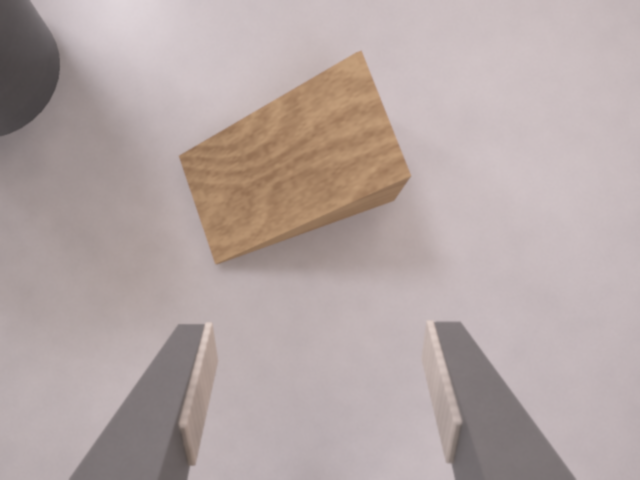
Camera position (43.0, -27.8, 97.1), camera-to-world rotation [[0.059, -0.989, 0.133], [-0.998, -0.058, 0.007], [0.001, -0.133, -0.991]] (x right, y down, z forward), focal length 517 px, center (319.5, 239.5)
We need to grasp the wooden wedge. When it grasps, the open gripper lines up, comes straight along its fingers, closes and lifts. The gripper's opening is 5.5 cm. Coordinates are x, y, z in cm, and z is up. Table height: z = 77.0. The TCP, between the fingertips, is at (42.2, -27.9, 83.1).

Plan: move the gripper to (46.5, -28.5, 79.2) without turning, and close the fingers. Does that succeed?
No

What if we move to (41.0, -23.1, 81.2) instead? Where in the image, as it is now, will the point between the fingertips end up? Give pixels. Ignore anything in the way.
(158, 365)

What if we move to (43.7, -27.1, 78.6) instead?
(299, 288)

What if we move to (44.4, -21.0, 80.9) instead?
(106, 252)

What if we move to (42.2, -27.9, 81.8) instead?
(319, 337)
